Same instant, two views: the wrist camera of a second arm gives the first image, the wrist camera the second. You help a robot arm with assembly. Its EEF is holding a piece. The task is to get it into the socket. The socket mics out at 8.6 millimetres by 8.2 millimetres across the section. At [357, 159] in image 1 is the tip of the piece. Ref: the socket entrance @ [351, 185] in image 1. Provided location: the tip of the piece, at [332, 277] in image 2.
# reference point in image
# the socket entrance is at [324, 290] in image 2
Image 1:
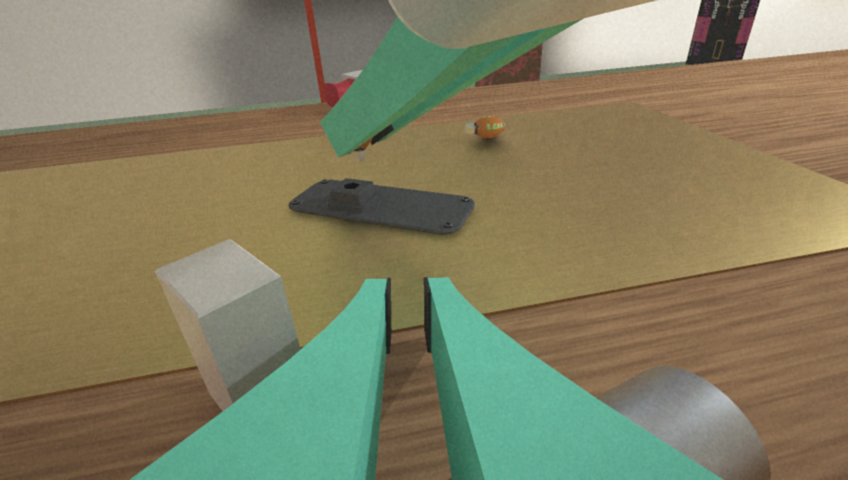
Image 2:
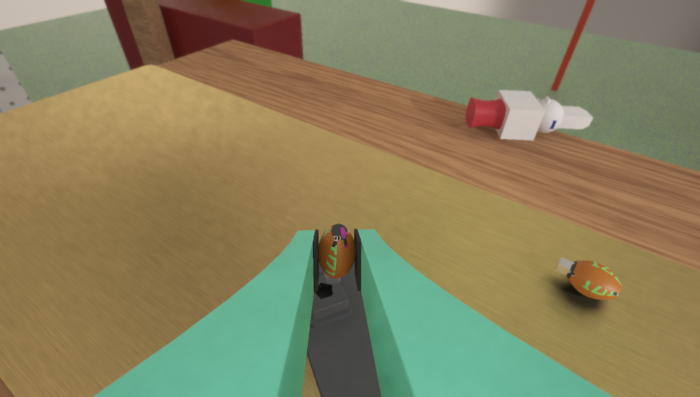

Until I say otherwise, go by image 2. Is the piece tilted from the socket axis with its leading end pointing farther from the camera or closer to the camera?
closer
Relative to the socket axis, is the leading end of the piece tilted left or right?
left
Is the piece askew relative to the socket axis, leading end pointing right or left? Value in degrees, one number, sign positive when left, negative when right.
+6
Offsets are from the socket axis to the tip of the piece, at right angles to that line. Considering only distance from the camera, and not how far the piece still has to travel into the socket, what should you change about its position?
Move it farther from the camera
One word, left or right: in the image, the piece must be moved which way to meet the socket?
left
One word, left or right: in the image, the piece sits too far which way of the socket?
right
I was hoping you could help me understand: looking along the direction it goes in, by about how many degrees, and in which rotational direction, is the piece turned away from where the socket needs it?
17° clockwise
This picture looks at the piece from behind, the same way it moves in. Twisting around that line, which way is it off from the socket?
Clockwise.
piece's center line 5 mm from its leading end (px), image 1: [357, 149]
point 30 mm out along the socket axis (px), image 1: [342, 126]
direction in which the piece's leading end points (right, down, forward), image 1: [0.01, 0.90, 0.43]
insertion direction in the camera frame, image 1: [0.05, 0.85, 0.52]
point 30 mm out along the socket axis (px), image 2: [322, 244]
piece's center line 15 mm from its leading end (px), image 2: [336, 252]
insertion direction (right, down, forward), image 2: [-0.03, 0.75, 0.66]
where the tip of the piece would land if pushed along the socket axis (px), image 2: [333, 295]
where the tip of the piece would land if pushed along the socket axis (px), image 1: [361, 184]
